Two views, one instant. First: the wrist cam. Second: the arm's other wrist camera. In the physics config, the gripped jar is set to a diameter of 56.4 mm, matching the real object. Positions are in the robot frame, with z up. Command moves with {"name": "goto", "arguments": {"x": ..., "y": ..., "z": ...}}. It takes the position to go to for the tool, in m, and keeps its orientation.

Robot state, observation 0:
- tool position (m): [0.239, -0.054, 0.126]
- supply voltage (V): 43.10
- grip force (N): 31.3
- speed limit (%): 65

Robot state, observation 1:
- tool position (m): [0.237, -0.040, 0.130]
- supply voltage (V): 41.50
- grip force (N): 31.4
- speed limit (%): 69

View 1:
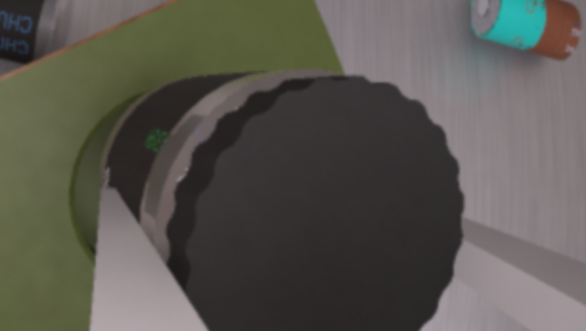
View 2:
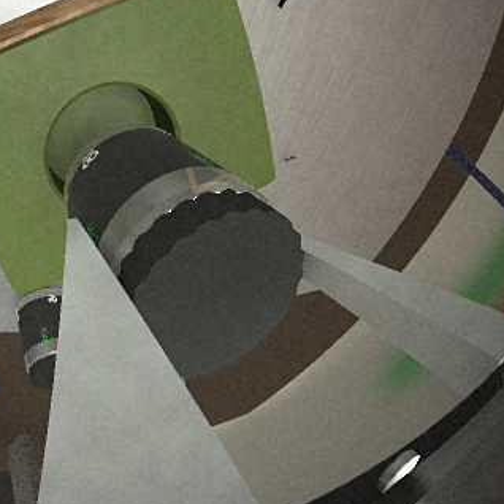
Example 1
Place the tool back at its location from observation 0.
{"name": "goto", "arguments": {"x": 0.239, "y": -0.054, "z": 0.126}}
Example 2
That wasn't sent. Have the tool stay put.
{"name": "goto", "arguments": {"x": 0.237, "y": -0.040, "z": 0.130}}
